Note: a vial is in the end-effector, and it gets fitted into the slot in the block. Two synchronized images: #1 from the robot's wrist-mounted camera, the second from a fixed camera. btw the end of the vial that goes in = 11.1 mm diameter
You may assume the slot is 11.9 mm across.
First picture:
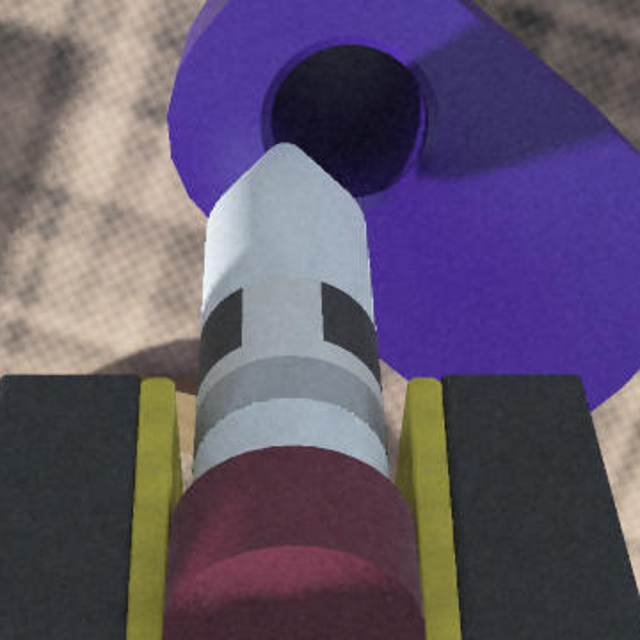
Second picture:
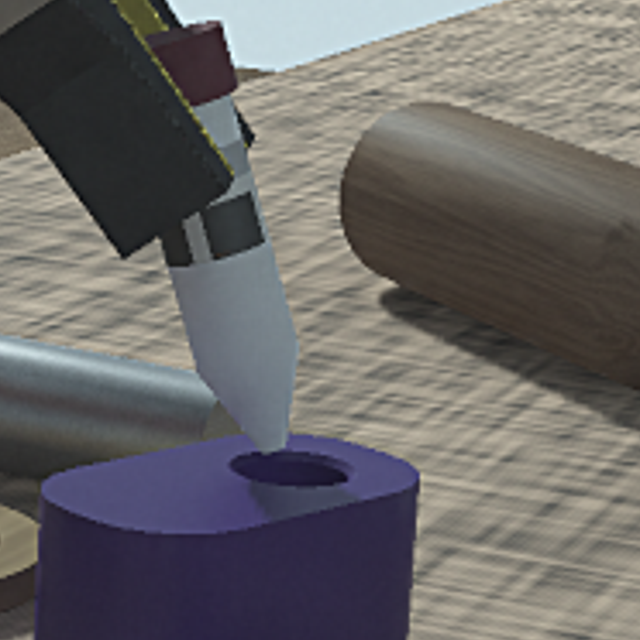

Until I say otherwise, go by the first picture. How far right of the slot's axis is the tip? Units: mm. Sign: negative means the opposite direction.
-5
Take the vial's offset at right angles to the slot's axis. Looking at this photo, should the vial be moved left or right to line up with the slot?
It should be moved right.
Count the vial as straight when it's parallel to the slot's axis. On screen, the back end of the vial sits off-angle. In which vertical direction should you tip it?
Up
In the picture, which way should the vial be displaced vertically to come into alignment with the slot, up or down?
Up
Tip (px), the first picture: [285, 158]
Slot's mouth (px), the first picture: [350, 124]
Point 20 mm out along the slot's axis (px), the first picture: [365, 194]
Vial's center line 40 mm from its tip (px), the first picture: [292, 560]
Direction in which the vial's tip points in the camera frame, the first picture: [0.00, -0.51, 0.86]
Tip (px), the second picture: [273, 448]
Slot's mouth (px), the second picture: [292, 468]
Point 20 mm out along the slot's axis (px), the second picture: [304, 282]
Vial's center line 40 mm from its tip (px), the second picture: [173, 88]
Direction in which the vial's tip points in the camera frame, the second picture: [0.26, 0.95, 0.15]
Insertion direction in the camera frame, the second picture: [-0.06, 0.98, 0.19]
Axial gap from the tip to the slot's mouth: 1 mm
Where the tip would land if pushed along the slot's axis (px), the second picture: [272, 454]
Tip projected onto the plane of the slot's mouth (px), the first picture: [285, 156]
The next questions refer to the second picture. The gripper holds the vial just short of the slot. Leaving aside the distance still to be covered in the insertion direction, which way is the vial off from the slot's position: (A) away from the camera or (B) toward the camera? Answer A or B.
A
